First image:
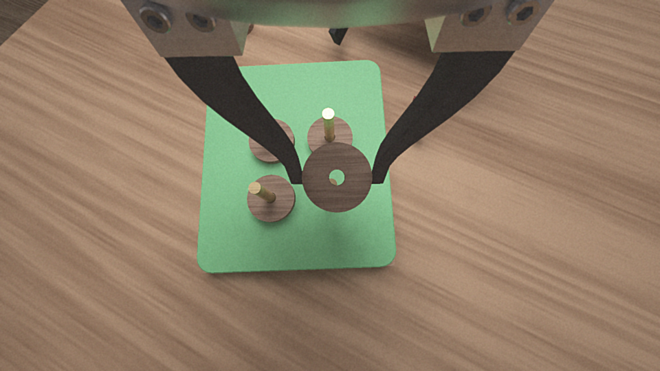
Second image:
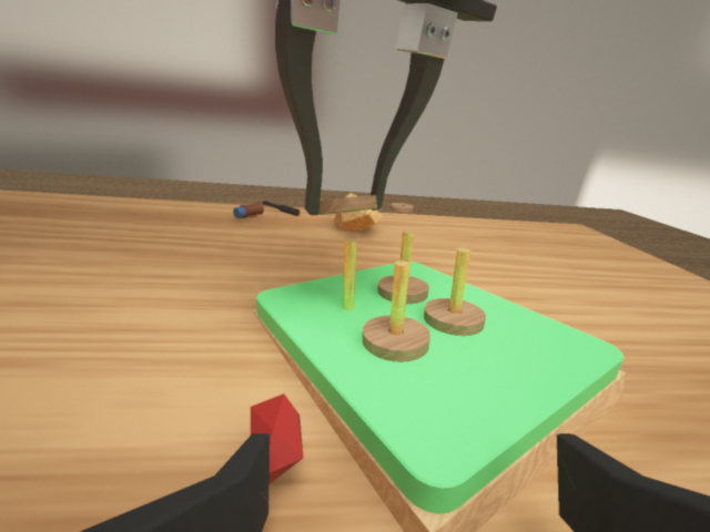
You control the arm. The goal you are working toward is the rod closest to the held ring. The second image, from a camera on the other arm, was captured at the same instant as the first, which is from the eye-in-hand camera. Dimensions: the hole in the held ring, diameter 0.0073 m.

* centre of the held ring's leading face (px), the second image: (346, 211)
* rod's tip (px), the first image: (331, 184)
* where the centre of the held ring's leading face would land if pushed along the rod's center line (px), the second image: (345, 241)
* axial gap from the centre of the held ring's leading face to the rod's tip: 15.5 mm
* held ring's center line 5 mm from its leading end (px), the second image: (345, 201)
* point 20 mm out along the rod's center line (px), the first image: (330, 175)
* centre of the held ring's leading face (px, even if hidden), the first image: (336, 177)
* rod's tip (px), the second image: (350, 240)
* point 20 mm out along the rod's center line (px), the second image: (351, 202)
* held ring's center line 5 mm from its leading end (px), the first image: (337, 177)
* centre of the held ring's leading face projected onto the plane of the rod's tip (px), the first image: (336, 184)
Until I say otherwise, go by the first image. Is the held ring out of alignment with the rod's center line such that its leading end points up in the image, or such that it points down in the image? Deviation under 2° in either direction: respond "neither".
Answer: up
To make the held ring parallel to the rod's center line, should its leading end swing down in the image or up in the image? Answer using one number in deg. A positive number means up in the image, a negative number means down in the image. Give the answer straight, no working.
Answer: -15
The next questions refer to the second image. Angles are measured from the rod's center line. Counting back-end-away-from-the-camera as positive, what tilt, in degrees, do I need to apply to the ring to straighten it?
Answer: -12 degrees
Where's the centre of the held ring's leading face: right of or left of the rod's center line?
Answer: left
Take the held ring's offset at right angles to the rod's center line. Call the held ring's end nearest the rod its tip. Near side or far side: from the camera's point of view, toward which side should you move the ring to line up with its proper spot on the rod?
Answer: Far side
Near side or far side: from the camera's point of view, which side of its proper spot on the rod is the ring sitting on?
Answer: Near side
